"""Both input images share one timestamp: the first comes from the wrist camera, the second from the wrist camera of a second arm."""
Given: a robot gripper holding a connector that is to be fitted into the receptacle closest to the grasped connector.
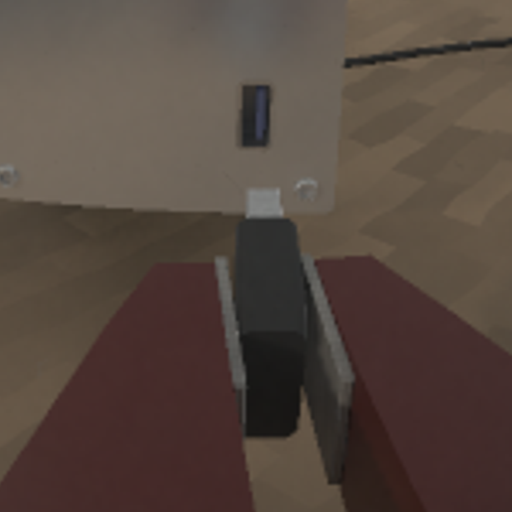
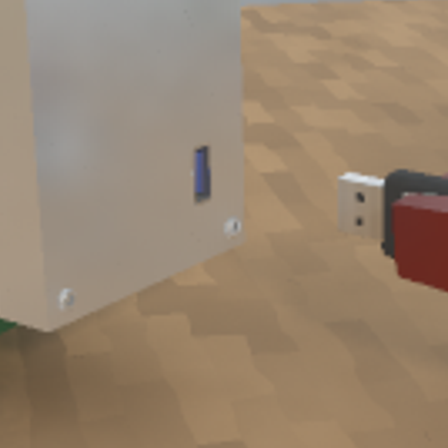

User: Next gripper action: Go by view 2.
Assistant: It's lined up and straight, so push it straight in.
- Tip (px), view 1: [261, 224]
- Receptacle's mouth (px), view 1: [255, 116]
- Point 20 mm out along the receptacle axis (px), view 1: [258, 168]
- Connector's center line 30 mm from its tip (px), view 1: [267, 362]
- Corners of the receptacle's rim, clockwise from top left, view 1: [242, 84], [271, 84], [268, 146], [240, 146]
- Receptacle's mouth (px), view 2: [202, 174]
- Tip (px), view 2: [342, 201]
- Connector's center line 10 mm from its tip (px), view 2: [383, 210]
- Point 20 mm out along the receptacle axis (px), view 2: [275, 188]
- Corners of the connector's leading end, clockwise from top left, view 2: [337, 177], [348, 172], [348, 226], [336, 231]
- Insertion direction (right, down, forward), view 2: [-0.77, -0.27, 0.58]
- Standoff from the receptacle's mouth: 37.4 mm
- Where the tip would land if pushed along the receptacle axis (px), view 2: [202, 173]
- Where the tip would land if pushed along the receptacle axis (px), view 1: [255, 115]
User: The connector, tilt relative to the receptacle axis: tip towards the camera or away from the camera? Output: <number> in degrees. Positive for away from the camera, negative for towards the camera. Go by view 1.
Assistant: 0
